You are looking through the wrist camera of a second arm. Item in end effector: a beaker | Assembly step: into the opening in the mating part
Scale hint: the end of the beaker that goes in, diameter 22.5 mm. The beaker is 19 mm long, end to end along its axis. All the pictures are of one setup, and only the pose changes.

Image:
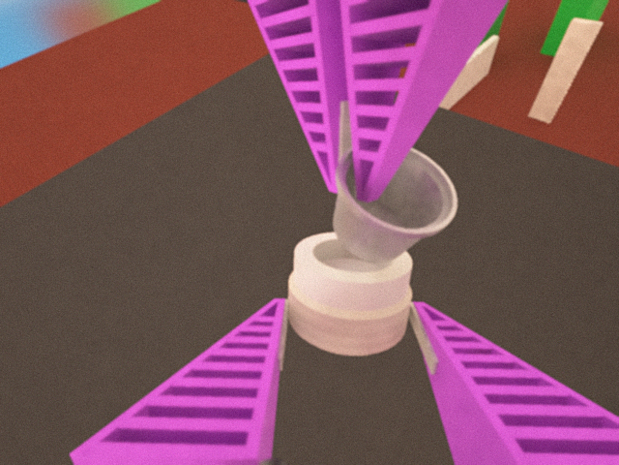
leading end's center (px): (370, 228)
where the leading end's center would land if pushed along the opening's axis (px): (367, 260)
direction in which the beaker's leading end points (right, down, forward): [-0.19, 0.57, 0.80]
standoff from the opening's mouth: 10.1 mm

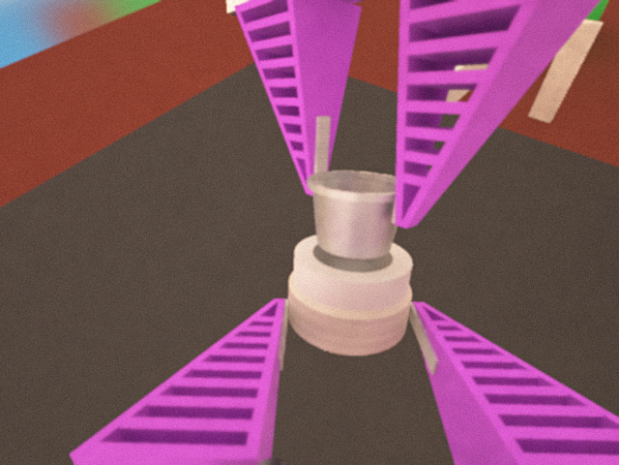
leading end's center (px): (353, 242)
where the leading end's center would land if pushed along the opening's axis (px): (352, 253)
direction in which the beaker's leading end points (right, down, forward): [-0.05, 0.93, 0.36]
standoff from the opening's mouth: 3.6 mm

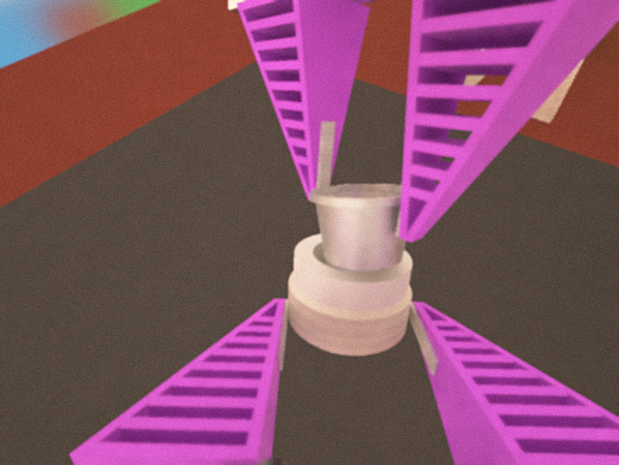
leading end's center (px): (362, 255)
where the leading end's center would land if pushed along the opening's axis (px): (362, 261)
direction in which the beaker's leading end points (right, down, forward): [0.03, 0.97, 0.26]
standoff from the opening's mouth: 1.9 mm

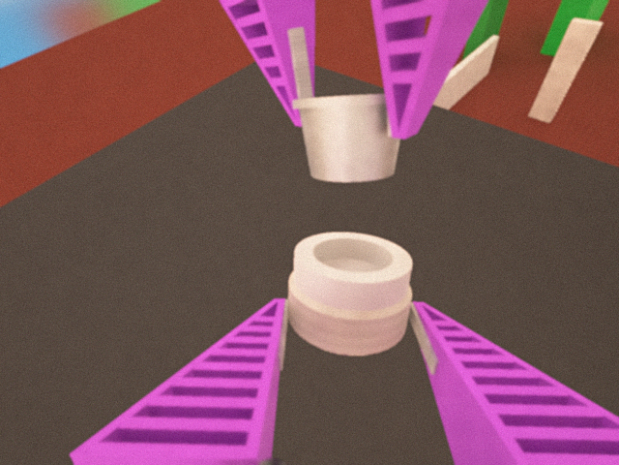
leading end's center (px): (351, 173)
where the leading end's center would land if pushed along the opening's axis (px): (344, 257)
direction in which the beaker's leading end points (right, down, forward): [0.05, 0.93, 0.36]
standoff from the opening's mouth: 25.5 mm

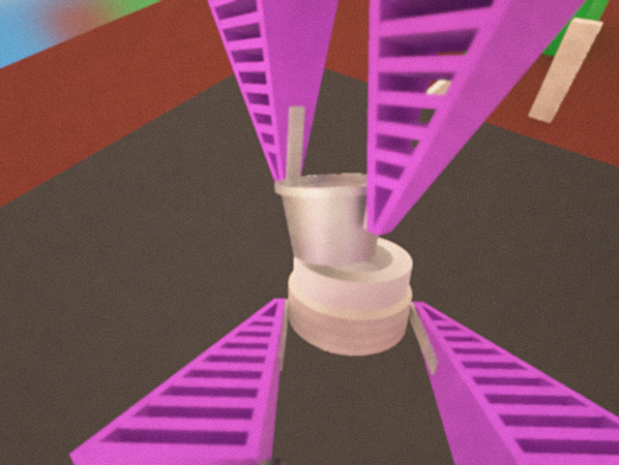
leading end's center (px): (334, 250)
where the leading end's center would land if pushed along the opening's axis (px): (332, 268)
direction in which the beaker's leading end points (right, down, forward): [0.05, 0.96, 0.27]
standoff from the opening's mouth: 5.5 mm

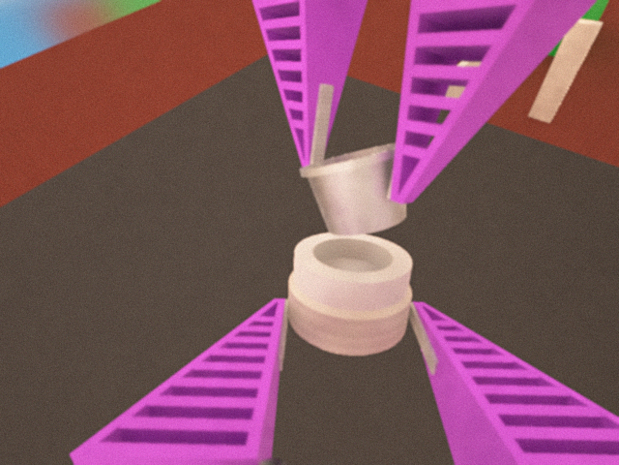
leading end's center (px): (366, 222)
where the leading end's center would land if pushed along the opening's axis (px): (362, 258)
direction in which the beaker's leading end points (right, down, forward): [0.24, 0.94, 0.26]
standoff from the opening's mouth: 11.7 mm

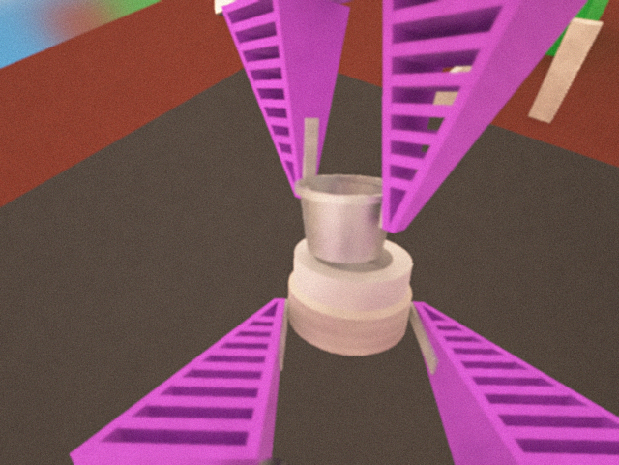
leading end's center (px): (344, 247)
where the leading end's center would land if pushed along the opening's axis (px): (343, 256)
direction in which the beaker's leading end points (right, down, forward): [-0.02, 0.94, 0.33]
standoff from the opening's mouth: 2.9 mm

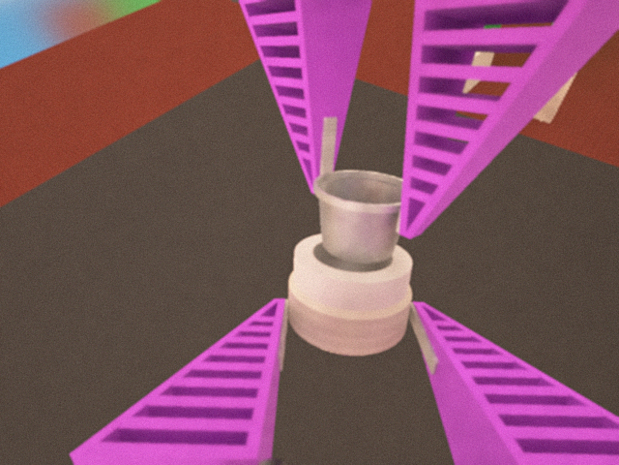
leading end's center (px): (357, 243)
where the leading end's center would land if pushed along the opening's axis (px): (356, 250)
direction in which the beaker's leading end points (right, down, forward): [-0.05, 0.89, 0.46]
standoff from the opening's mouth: 2.3 mm
